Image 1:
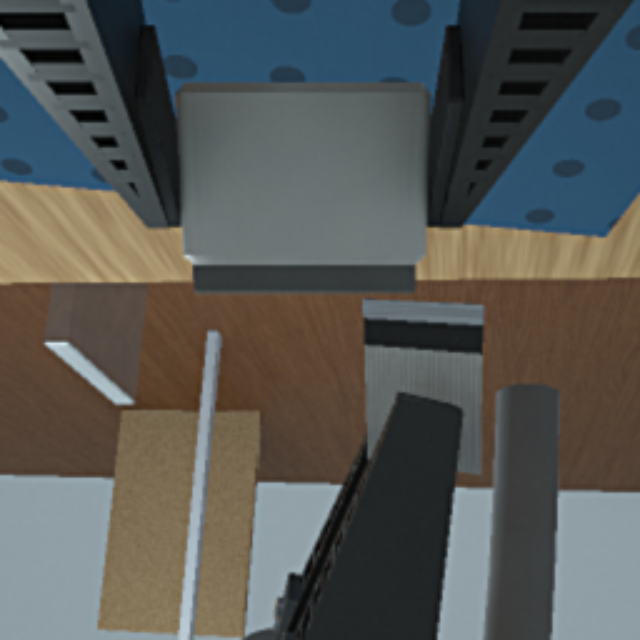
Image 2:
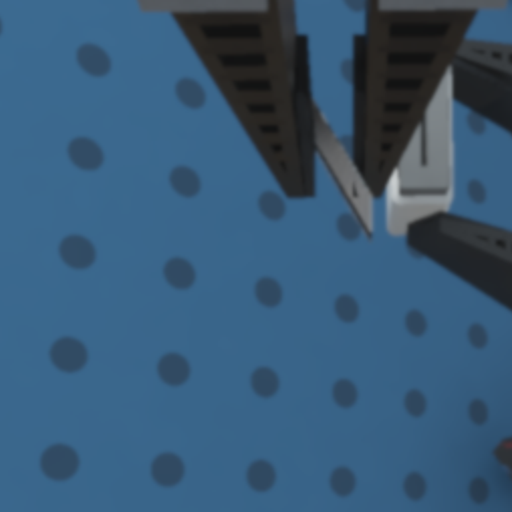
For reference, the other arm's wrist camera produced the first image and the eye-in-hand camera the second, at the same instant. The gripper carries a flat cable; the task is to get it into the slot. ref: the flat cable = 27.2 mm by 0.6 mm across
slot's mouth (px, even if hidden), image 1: (305, 288)
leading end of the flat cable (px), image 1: (421, 301)
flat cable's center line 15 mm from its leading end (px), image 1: (421, 372)
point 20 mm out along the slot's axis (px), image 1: (306, 394)
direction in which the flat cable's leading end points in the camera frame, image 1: [-0.05, -0.93, -0.37]
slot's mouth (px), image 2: (423, 113)
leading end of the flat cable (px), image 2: (342, 195)
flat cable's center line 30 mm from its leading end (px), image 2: (336, 148)
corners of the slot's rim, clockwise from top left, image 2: (420, 60), (425, 60), (427, 166), (421, 166)
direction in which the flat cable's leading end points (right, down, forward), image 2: [0.04, 0.02, 1.00]
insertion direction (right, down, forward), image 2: [0.01, 0.07, 1.00]
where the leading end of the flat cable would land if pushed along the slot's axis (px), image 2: (343, 203)
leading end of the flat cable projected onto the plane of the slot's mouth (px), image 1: (422, 275)
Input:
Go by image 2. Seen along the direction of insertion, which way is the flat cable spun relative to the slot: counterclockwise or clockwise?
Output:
It's spun counterclockwise.
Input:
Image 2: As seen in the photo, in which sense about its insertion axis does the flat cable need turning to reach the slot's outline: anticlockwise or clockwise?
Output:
clockwise
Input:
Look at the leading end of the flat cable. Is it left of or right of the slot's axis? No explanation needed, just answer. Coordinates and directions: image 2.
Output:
left
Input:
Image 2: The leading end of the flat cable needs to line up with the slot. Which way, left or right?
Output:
right
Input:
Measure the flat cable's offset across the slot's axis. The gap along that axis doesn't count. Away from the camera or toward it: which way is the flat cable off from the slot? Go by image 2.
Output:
toward
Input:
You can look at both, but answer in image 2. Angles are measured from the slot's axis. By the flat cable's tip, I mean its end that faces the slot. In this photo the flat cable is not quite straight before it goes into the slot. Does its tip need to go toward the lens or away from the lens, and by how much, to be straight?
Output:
Toward the lens, 3°
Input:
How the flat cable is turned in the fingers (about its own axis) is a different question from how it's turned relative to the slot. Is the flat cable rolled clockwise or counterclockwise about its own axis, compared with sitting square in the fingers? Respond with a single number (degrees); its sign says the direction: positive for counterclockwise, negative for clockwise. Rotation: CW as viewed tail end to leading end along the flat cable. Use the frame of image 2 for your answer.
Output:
+30
